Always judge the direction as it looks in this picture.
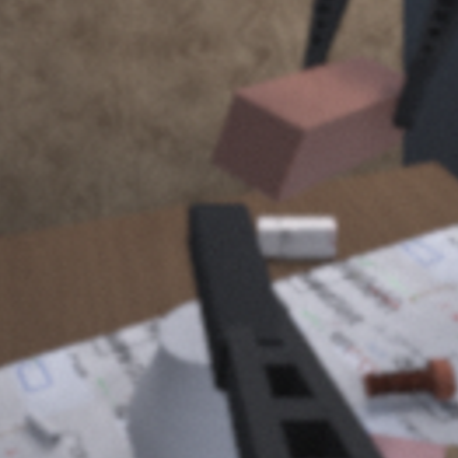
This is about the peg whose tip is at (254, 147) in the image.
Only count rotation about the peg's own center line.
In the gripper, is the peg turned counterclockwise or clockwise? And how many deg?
clockwise, 19°

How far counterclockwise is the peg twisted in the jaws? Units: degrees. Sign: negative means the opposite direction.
-19
